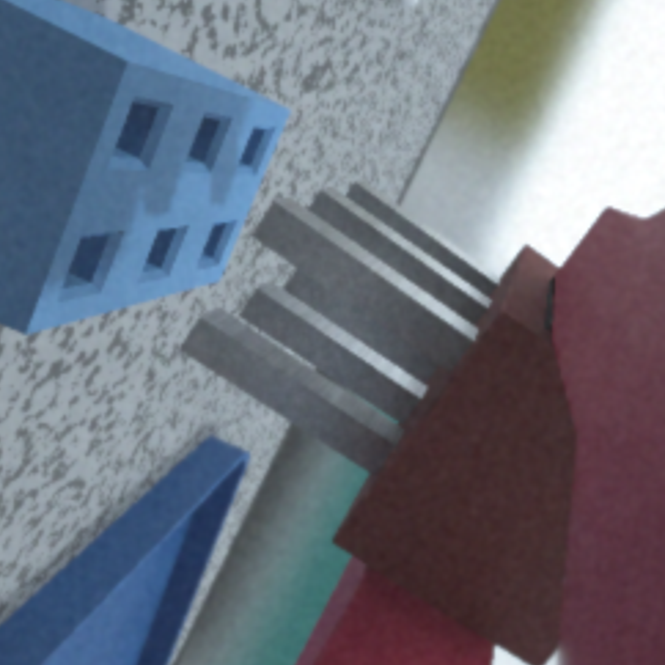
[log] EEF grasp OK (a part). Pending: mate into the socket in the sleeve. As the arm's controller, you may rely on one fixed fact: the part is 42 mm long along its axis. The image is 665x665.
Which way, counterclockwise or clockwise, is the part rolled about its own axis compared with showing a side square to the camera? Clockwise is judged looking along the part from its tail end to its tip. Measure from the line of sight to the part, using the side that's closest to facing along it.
counterclockwise
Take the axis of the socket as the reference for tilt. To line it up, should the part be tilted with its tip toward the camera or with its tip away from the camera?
Tilt it 4° with its tip away from the camera.
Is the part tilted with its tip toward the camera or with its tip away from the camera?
It's tilted 4° with its tip toward the camera.
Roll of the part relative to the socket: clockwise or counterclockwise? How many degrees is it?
counterclockwise, 4 deg
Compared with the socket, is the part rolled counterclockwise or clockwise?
counterclockwise
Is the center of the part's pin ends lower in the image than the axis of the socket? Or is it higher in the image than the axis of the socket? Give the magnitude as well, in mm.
0 mm
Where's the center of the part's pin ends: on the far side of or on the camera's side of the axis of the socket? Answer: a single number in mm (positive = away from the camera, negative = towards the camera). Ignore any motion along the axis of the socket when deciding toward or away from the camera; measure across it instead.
0
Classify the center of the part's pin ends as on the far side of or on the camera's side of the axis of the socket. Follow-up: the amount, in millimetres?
0 mm
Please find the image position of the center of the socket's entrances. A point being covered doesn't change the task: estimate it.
(185, 199)
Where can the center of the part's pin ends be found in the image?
(285, 251)
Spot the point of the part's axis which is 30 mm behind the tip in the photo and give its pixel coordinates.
(526, 417)
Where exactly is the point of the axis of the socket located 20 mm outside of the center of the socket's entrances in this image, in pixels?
(370, 288)
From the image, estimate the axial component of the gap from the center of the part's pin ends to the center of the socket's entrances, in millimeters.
11 mm
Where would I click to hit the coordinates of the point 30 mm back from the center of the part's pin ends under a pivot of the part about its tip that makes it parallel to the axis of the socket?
(552, 379)
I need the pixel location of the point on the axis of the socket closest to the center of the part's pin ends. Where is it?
(287, 248)
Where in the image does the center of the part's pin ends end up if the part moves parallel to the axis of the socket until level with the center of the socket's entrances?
(182, 201)
